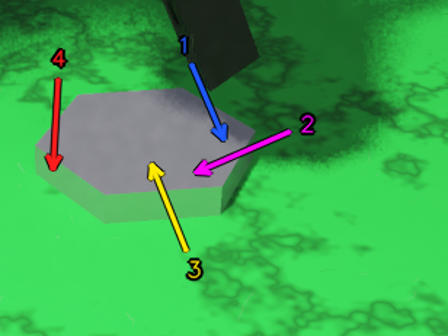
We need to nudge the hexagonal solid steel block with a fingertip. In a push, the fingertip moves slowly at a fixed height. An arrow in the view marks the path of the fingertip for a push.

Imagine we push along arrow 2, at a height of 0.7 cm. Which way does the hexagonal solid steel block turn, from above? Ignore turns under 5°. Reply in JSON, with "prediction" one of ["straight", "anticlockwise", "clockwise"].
{"prediction": "clockwise"}
